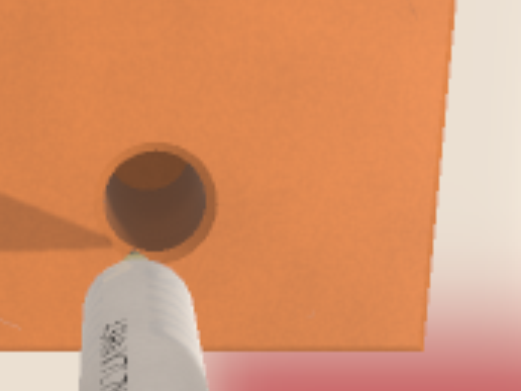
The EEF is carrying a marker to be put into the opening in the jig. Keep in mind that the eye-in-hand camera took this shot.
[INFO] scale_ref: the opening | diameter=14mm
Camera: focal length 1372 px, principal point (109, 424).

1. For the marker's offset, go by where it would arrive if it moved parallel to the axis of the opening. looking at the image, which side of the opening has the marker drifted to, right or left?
left

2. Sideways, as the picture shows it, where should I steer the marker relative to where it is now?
Further right

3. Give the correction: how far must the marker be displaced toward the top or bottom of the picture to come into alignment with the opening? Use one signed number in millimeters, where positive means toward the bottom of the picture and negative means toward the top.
-6.0 mm

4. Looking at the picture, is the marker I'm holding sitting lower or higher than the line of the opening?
lower

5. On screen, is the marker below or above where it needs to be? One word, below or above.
below
